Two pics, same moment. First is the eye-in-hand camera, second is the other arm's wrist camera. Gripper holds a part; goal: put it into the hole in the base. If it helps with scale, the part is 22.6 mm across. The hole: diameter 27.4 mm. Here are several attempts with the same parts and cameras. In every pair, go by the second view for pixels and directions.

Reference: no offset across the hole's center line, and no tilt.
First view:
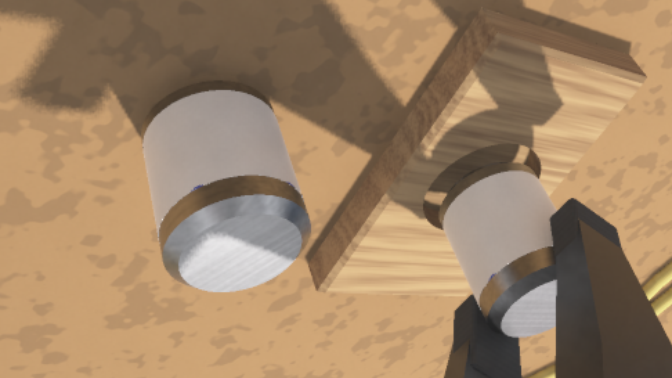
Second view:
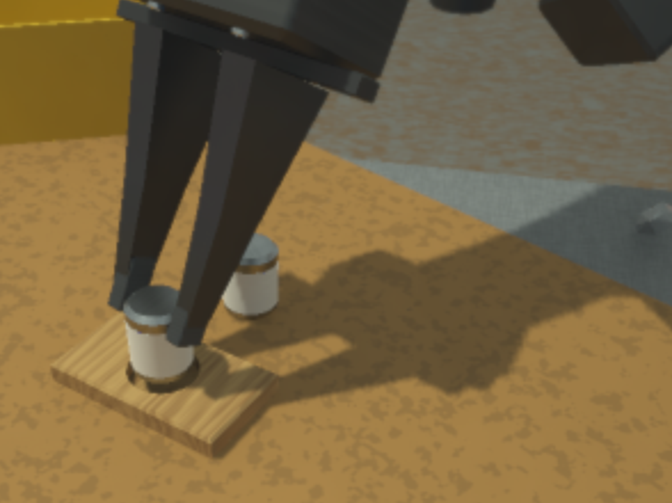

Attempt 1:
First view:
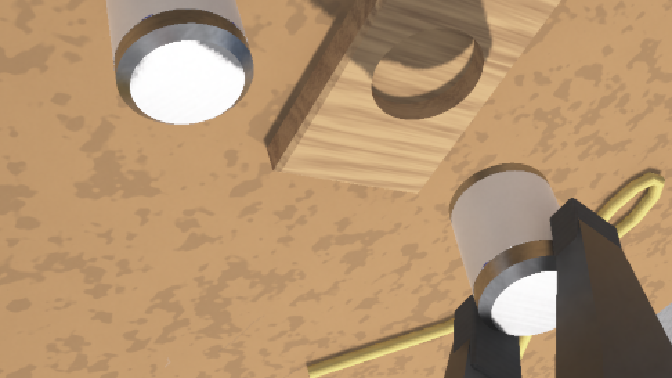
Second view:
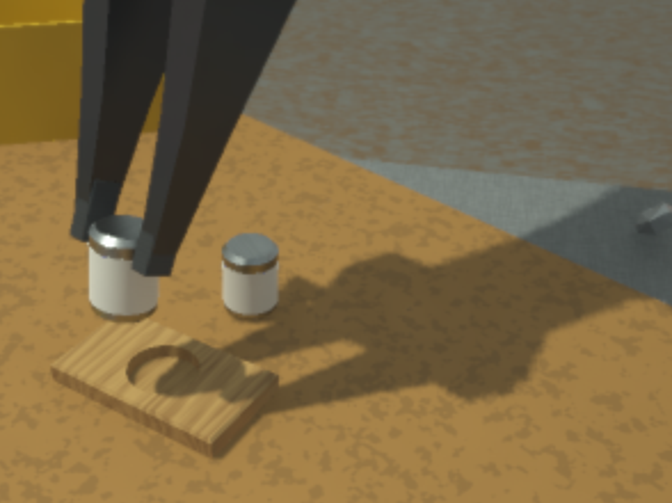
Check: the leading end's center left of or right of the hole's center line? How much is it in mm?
11.0 mm left
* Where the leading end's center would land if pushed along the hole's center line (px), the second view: (133, 377)
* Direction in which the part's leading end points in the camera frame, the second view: [-0.11, 0.80, 0.59]
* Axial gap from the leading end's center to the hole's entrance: 30.8 mm

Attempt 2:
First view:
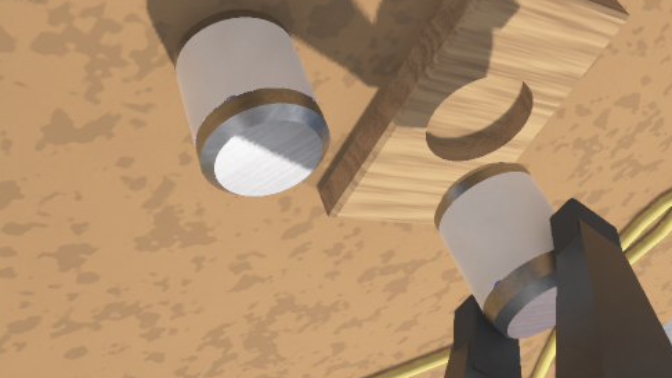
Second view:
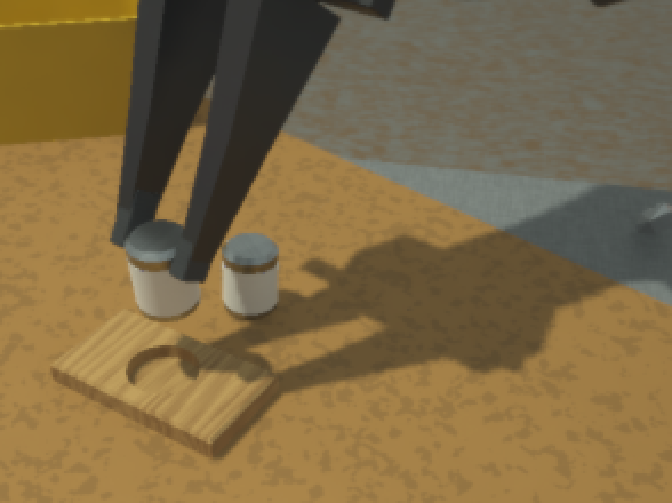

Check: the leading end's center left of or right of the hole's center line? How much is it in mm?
4.7 mm right
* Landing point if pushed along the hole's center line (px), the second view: (174, 351)
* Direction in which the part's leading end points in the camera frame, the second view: [0.06, 0.67, 0.74]
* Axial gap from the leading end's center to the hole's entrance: 21.5 mm

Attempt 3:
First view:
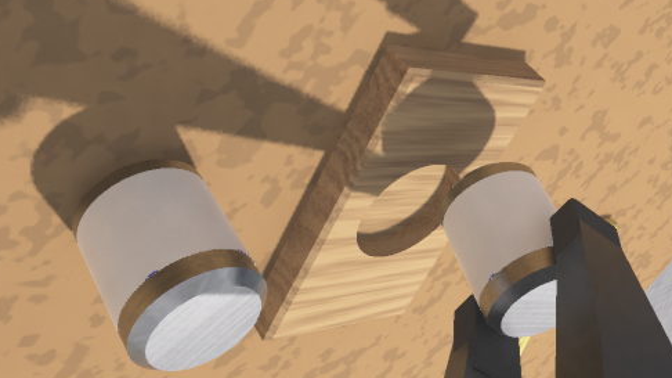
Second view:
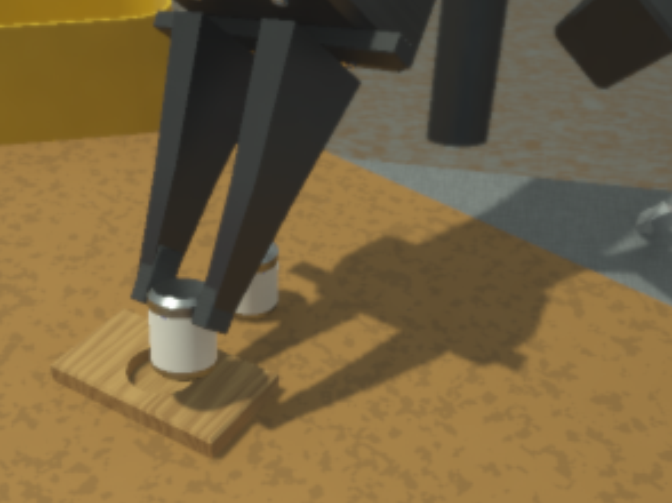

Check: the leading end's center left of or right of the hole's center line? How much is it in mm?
7.6 mm right
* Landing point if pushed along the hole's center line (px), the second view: (186, 391)
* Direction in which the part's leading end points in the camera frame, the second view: [-0.01, 0.86, 0.51]
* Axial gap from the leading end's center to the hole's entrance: 10.7 mm

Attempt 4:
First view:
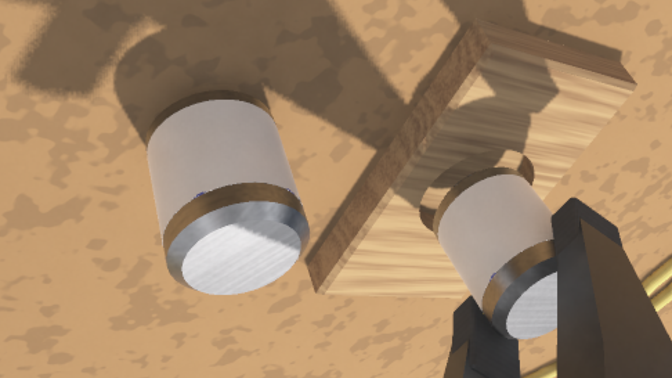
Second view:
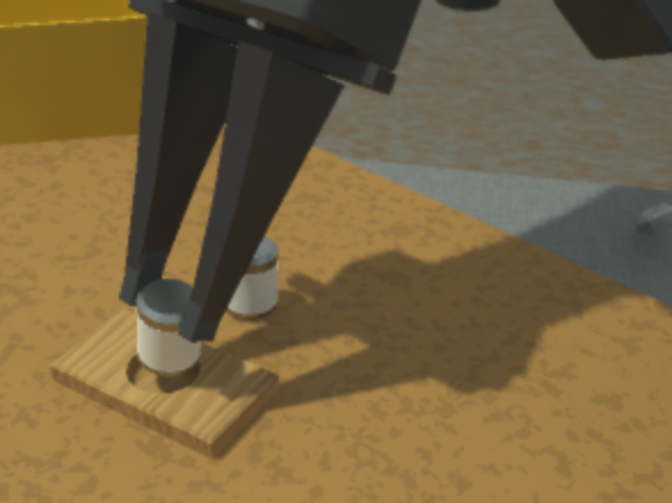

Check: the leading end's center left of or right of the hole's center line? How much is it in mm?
2.4 mm right
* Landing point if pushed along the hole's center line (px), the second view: (169, 365)
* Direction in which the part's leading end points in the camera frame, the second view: [-0.09, 0.65, 0.75]
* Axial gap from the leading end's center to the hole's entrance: 3.5 mm

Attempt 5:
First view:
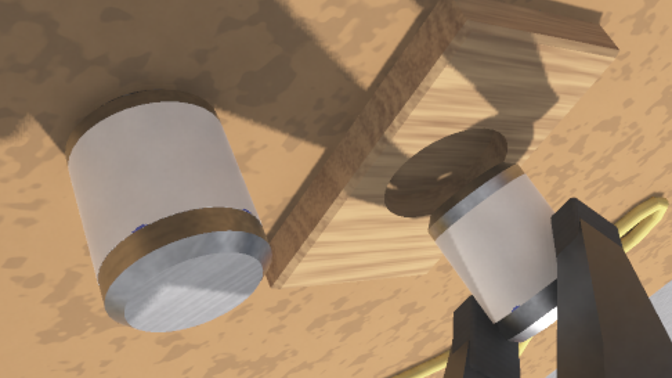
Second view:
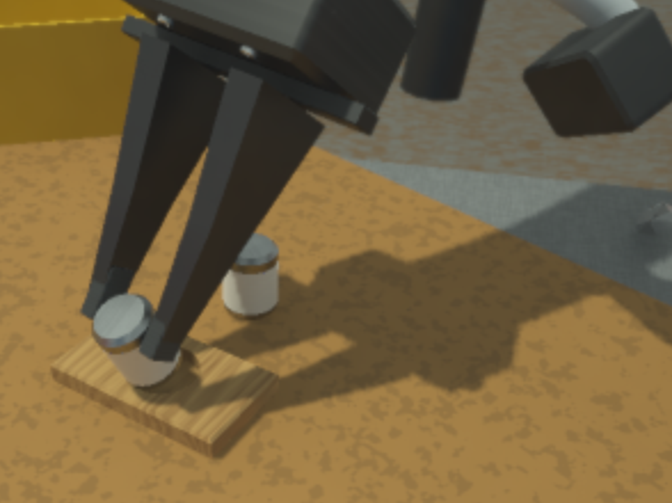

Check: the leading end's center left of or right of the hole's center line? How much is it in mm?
2.8 mm left
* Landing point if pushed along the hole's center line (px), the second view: (156, 373)
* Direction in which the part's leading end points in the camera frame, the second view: [0.31, 0.51, 0.80]
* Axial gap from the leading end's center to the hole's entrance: 3.6 mm
